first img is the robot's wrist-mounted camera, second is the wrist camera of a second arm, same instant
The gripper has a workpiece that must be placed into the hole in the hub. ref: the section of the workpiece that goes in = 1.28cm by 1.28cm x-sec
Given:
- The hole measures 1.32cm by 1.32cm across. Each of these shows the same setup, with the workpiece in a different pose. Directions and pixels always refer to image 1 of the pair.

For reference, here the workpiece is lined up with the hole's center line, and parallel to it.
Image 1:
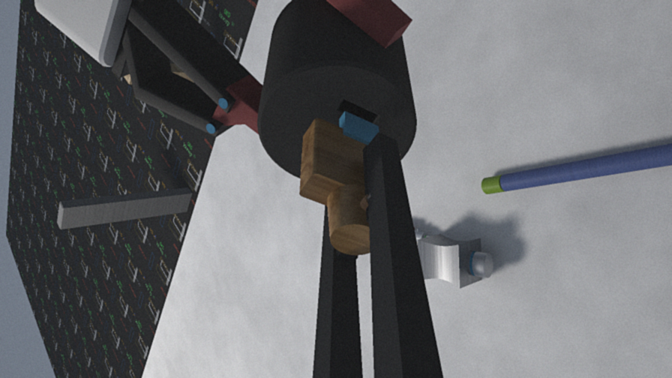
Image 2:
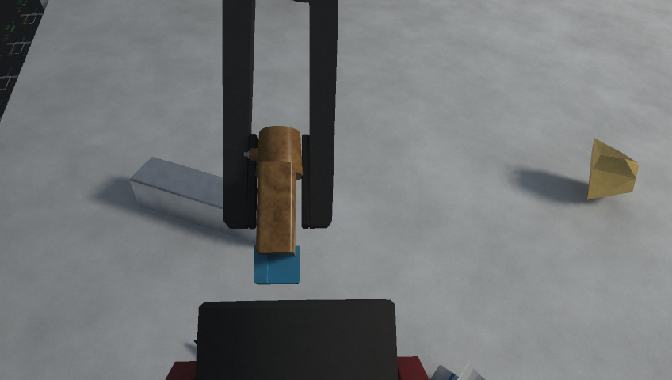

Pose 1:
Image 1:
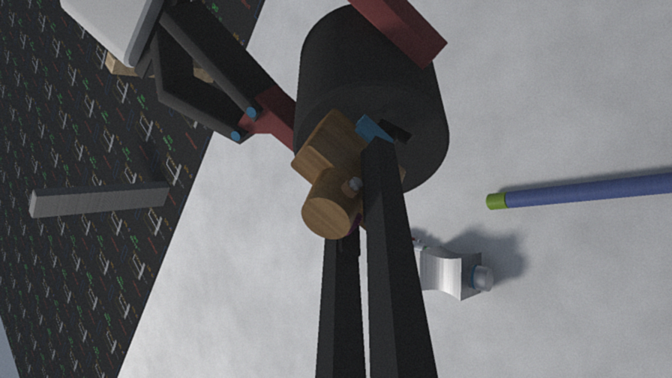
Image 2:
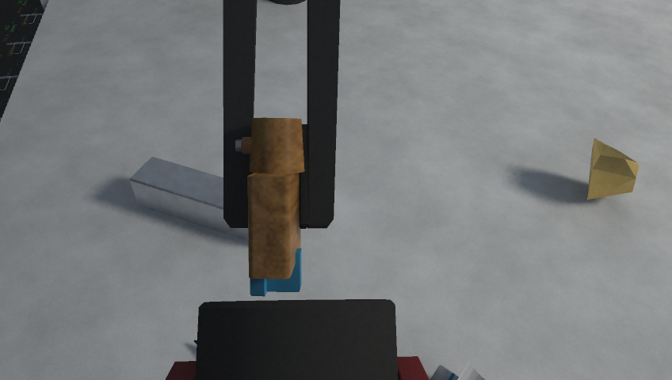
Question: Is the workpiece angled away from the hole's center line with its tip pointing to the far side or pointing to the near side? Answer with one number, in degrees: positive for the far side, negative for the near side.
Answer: 13

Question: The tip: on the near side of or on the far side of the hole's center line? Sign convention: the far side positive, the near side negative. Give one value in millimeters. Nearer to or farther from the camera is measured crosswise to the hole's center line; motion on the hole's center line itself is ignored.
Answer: -5

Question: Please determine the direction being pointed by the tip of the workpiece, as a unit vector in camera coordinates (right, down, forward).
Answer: [0.29, -0.54, 0.79]
